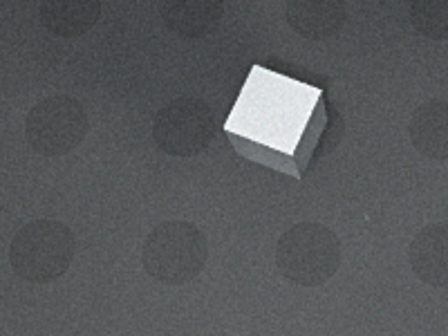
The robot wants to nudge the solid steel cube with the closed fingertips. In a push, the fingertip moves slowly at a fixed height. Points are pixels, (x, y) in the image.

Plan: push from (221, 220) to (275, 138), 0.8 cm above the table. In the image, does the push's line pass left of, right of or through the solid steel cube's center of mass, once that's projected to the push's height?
Through it

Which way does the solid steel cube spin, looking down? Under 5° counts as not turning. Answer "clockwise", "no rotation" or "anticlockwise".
no rotation
